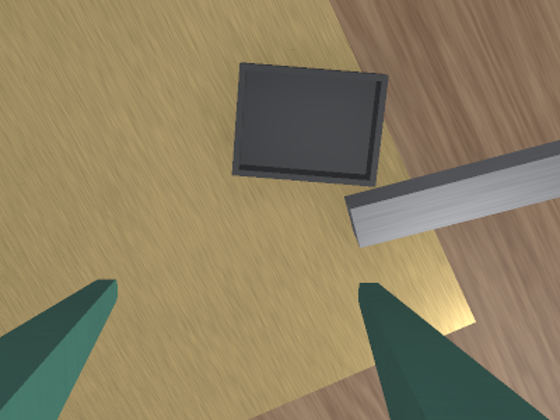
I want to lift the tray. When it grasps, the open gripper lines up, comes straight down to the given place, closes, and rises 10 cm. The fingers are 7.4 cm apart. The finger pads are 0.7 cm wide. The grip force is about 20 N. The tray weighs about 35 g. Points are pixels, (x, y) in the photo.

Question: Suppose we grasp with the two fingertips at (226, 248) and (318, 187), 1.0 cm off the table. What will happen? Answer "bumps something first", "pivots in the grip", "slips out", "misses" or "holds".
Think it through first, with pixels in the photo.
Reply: Way in: a finger hits the tray at (323, 182).
Answer: bumps something first
